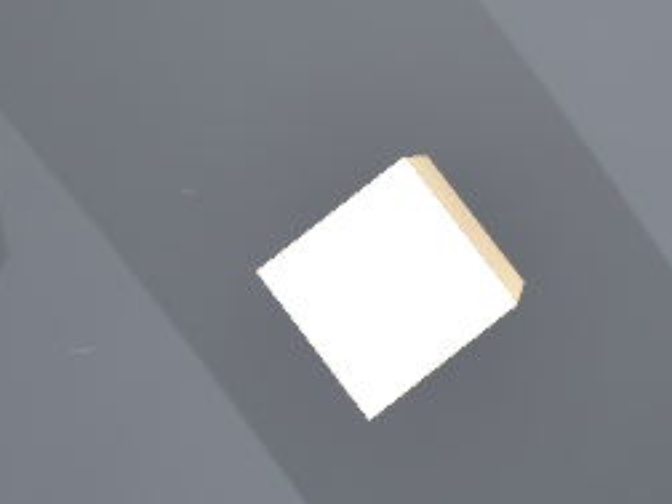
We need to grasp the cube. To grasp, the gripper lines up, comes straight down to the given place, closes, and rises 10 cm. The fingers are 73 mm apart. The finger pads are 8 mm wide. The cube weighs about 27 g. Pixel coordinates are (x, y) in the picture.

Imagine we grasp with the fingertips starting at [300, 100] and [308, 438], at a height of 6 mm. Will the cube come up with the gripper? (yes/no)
no
